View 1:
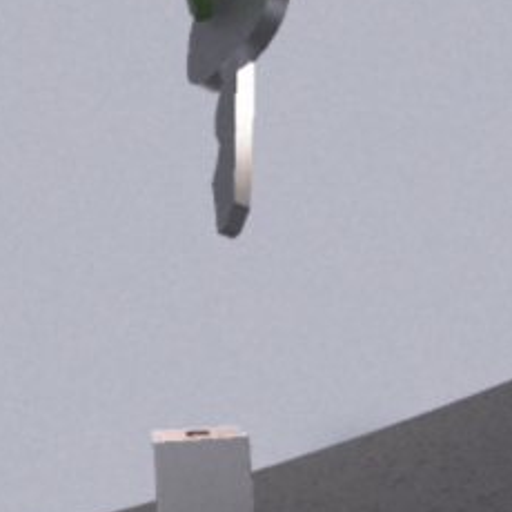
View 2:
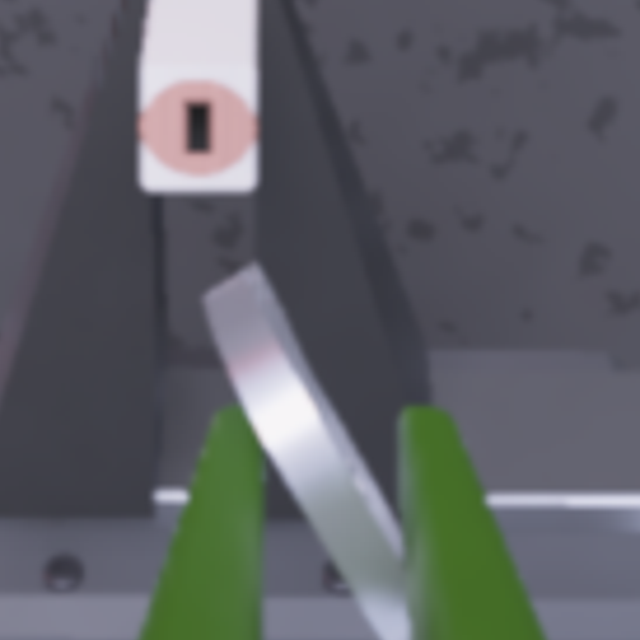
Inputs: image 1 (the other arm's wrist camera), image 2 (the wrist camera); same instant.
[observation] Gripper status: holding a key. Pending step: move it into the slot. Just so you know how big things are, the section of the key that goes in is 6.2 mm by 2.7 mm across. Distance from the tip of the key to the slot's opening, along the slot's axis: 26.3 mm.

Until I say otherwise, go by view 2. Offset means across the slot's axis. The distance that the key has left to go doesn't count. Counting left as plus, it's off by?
-5.8 mm
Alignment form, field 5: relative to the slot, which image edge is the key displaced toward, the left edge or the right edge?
Right edge
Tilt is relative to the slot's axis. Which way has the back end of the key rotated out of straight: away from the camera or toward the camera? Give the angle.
Toward the camera, 21°
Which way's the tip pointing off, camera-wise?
Away from the camera.
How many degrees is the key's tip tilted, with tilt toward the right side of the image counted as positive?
-7°
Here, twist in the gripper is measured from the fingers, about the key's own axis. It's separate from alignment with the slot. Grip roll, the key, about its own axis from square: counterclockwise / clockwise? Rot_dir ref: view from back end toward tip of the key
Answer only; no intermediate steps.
Counterclockwise
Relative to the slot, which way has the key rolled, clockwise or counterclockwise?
Counterclockwise
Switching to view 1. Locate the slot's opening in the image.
(197, 433)
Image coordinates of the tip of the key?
(228, 233)
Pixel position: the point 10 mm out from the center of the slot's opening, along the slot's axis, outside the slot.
(193, 357)
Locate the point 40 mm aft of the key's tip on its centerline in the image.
(235, 27)
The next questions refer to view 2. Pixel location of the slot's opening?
(198, 128)
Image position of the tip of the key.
(248, 279)
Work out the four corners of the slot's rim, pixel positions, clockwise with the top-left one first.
(183, 100), (212, 101), (213, 154), (183, 154)
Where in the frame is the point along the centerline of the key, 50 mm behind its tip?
(333, 490)
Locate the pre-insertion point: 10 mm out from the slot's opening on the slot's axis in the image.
(194, 182)
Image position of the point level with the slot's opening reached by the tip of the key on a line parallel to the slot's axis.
(253, 125)
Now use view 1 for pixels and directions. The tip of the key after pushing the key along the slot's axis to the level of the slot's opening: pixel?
(241, 430)
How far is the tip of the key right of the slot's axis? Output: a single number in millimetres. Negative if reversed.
5.8
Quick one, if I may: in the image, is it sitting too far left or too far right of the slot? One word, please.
right
